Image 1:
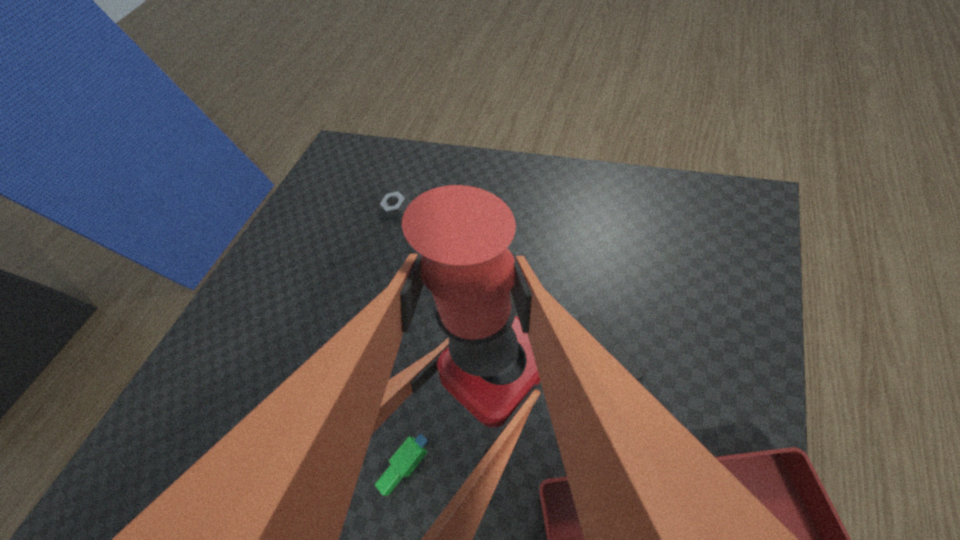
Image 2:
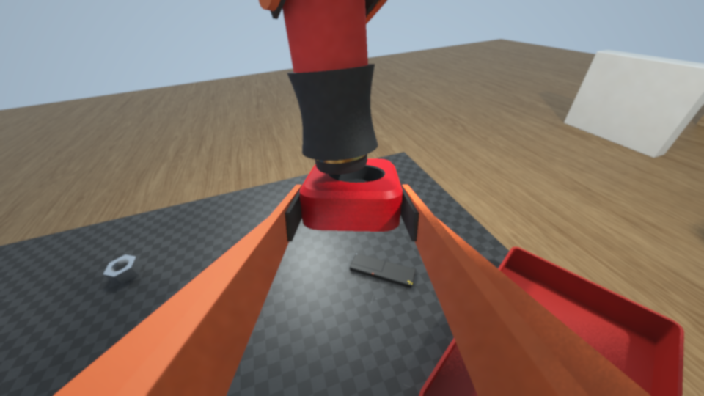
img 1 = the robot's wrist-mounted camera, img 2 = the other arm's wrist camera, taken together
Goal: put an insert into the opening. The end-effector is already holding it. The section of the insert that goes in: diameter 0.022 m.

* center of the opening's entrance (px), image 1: (499, 358)
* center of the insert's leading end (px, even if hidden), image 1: (484, 350)
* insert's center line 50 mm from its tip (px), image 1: (470, 286)
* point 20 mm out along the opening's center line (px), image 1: (502, 337)
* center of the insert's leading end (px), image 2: (341, 164)
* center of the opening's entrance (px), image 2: (356, 172)
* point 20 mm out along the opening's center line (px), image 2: (357, 126)
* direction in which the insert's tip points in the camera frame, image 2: [0.09, 0.87, 0.48]
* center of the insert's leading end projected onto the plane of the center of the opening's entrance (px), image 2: (342, 175)
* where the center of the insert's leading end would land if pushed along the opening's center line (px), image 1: (484, 355)

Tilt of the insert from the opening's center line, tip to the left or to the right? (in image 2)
right

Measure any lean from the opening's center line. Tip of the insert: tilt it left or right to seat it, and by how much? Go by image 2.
Left by 5°

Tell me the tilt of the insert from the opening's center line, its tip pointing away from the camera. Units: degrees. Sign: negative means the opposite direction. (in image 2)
4

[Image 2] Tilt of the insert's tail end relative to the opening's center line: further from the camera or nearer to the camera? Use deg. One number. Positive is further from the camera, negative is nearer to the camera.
-4

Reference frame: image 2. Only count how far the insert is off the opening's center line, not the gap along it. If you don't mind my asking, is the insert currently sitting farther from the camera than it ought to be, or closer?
closer
